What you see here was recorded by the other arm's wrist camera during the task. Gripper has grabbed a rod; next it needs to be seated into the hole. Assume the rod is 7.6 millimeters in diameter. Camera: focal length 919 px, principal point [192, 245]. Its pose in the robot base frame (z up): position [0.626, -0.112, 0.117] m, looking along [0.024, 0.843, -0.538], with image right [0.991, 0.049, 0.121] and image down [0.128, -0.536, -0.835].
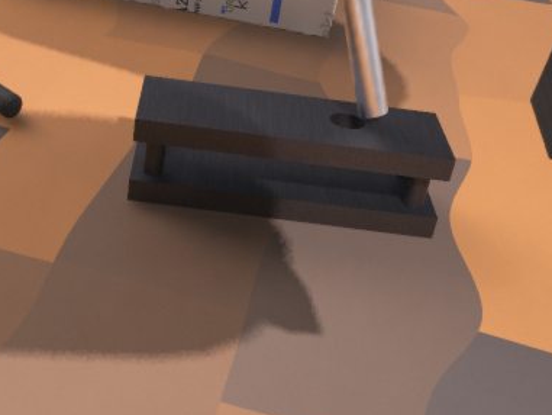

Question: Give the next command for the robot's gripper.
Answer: Tilt the rod's upper end 21° right and 2° toward the camera, pivoting on its bottom. Move the rod 5.9 mm left and 3.0 mm toward the camera. Then slide it straight in.
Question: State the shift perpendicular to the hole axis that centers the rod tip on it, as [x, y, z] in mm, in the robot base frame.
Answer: [-6.4, -1.8, 0.0]
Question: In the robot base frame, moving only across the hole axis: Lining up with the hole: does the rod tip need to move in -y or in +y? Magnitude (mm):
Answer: -y, 1.8 mm
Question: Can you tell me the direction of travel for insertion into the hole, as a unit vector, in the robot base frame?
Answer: [0.00, 0.00, -1.00]
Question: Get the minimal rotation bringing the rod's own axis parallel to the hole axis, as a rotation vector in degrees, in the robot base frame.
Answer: [6, 20, 0]
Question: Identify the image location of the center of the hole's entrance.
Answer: [347, 121]
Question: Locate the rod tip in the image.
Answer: [373, 112]
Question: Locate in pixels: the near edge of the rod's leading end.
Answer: [372, 117]
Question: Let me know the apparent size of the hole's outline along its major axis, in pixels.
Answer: 36 px
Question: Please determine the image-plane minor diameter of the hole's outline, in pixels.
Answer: 14 px
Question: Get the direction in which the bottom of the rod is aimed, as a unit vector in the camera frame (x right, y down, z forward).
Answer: [0.23, 0.88, 0.42]
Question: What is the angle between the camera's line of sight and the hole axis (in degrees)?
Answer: 67°
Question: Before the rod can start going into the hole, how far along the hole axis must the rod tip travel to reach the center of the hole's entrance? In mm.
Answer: 2.5 mm
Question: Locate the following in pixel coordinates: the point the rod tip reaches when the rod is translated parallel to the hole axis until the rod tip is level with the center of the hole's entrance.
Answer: [371, 121]
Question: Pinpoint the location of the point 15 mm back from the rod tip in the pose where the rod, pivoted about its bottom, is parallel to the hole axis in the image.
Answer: [387, 56]
